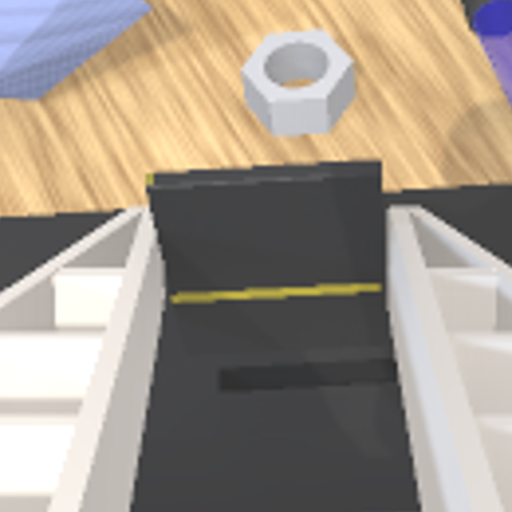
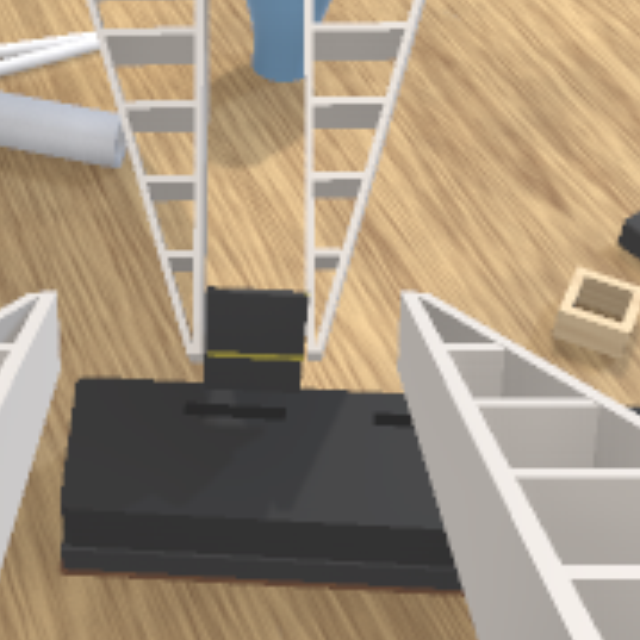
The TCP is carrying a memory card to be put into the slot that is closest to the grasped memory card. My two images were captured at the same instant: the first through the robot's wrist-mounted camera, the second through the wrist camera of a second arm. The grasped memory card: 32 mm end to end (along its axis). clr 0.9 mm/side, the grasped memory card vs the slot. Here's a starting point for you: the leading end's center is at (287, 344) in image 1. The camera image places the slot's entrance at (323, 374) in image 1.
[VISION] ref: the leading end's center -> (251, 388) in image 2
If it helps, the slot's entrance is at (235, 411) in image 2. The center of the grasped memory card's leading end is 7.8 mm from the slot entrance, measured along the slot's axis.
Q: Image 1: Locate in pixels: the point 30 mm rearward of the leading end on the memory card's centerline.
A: (264, 184)

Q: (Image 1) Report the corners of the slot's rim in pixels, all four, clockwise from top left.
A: (218, 368), (428, 355), (430, 380), (217, 392)

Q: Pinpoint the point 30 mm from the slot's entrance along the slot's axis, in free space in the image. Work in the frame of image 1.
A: (302, 195)

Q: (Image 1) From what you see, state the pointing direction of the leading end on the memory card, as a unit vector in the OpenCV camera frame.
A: [0.08, 0.58, 0.81]

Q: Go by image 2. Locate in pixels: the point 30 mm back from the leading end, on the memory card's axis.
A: (257, 297)

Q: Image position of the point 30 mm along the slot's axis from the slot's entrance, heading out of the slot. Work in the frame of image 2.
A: (241, 336)

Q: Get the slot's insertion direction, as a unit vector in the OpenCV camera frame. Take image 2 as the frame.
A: [-0.04, 0.63, 0.78]

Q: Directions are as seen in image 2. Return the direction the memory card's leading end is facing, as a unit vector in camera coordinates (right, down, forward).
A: [-0.03, 0.73, 0.68]

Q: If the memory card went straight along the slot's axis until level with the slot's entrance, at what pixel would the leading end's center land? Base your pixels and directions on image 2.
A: (250, 407)

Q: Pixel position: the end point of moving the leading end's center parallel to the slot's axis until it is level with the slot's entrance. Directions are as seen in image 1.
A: (293, 386)

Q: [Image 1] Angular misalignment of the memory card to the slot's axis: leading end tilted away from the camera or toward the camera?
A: away

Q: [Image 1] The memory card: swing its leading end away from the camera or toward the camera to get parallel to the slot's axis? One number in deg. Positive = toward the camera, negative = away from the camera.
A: 8

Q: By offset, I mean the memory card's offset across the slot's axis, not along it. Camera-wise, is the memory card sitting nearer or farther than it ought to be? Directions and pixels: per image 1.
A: nearer

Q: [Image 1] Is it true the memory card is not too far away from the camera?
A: Yes

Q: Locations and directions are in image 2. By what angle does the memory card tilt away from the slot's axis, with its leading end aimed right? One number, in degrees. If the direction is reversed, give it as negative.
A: 1

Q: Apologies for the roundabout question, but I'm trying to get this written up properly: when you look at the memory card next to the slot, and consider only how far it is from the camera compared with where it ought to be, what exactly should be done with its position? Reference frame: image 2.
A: Move it closer to the camera

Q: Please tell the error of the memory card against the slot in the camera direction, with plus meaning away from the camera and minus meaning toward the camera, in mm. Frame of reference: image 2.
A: +1.7 mm
